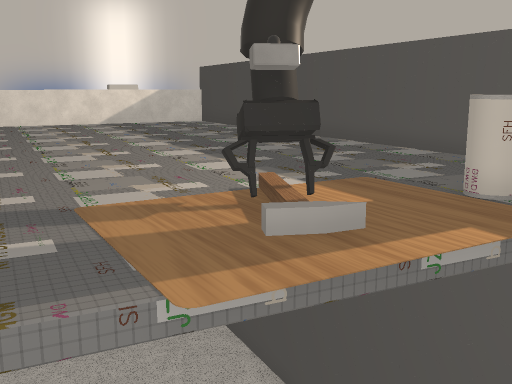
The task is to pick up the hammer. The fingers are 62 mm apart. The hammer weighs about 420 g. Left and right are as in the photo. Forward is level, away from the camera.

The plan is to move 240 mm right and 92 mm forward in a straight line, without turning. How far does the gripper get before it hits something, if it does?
About 21 mm
